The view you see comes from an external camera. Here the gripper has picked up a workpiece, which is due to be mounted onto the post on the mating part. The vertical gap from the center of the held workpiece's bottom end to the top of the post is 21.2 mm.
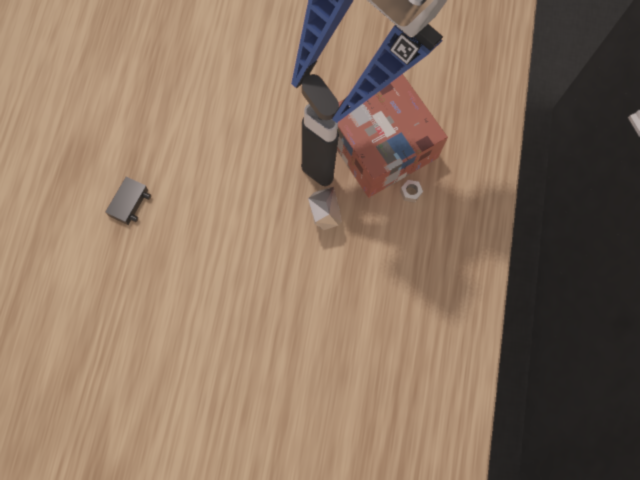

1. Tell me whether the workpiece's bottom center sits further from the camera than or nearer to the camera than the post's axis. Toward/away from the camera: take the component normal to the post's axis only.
Further
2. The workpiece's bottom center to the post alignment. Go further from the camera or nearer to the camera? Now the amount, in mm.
Nearer, 4 mm
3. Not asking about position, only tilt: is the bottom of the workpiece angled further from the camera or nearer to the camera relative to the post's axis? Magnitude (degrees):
Further, 10.5°
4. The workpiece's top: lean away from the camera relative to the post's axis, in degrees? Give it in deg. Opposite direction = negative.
-10.5
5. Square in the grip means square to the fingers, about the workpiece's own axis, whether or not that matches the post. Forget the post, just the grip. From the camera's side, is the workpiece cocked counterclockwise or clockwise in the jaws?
clockwise
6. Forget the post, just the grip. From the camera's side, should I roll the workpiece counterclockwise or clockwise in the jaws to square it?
counterclockwise
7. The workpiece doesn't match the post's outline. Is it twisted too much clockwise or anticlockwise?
clockwise
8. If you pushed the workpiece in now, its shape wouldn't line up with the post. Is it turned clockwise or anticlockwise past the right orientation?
It's turned clockwise past it.
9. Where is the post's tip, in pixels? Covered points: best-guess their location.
(321, 116)
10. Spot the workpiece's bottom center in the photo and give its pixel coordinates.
(319, 100)
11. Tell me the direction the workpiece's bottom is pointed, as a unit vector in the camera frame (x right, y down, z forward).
[-0.06, 0.10, 0.99]
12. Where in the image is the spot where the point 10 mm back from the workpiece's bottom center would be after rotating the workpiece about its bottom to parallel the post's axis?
(319, 94)
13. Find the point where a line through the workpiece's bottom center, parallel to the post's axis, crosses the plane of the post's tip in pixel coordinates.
(318, 111)
